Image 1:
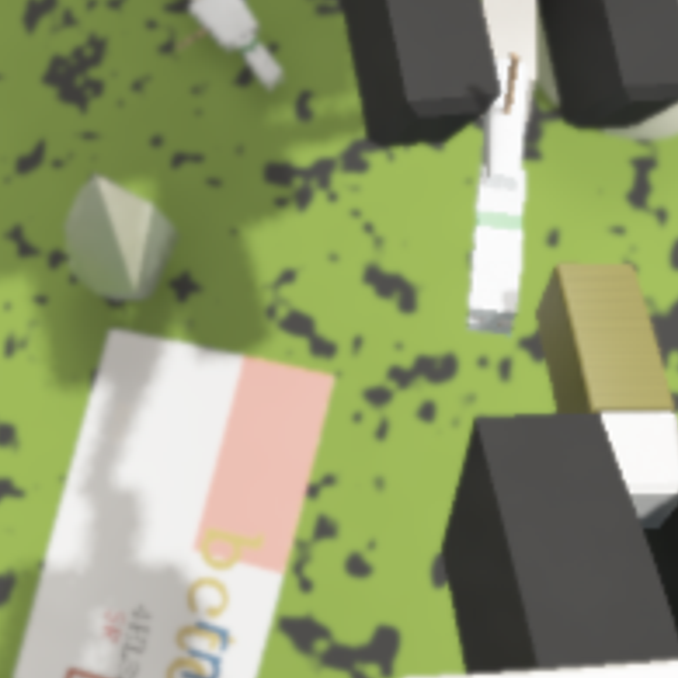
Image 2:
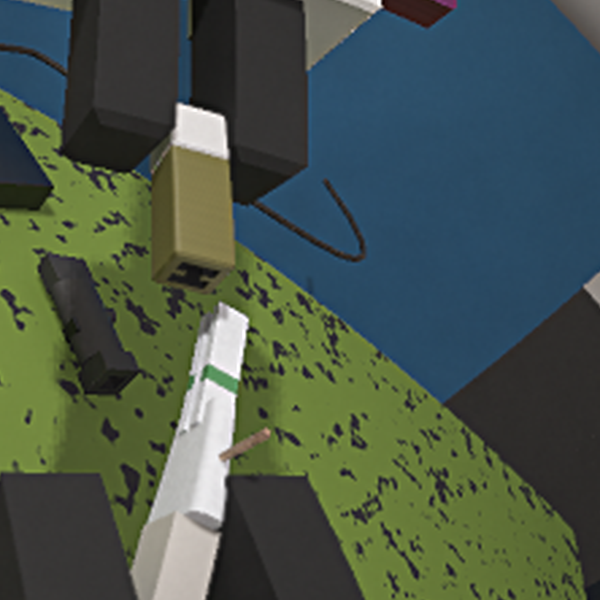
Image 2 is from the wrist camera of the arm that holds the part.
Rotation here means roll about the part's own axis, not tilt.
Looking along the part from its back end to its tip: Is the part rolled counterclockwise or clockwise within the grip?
clockwise

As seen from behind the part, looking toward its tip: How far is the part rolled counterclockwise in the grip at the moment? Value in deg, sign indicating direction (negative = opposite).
-9.0
